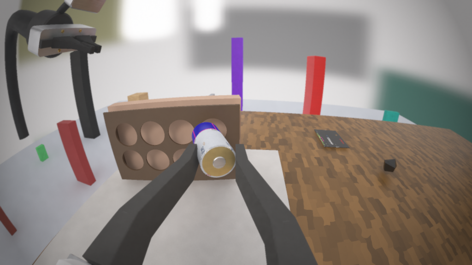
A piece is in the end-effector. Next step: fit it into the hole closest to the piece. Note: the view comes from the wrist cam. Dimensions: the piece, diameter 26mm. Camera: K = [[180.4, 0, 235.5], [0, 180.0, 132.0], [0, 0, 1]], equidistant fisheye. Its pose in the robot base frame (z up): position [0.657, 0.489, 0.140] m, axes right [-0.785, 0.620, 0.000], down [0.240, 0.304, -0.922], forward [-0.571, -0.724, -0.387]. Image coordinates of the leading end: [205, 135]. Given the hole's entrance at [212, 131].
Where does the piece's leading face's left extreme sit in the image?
[191, 135]
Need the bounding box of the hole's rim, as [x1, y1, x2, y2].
[198, 118, 226, 144]
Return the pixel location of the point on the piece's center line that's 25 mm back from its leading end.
[211, 146]
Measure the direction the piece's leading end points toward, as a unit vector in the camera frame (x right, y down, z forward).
[-0.33, -0.35, 0.88]
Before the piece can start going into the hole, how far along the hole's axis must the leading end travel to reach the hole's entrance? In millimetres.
Unclear at this size: probably 10 to 29 mm. A closer look would help.
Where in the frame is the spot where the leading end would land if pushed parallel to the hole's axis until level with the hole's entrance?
[206, 129]
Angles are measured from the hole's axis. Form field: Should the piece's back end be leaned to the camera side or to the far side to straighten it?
The back end should be leaned 3° to the far side.
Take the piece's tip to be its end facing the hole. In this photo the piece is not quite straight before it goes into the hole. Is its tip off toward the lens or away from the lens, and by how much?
Away from the lens, 3°
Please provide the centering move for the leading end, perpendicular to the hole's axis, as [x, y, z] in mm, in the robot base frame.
[-5.3, 3.4, -2.5]
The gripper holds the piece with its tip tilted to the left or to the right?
The tip is tilted to the left.
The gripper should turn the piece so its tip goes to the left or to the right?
So the tip goes to the right.
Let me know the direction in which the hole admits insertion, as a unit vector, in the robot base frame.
[-0.54, -0.84, 0.00]
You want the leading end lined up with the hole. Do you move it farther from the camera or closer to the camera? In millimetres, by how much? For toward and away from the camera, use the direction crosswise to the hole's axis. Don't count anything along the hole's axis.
2 mm farther
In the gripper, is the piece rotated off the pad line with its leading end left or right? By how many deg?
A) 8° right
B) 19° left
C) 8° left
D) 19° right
B
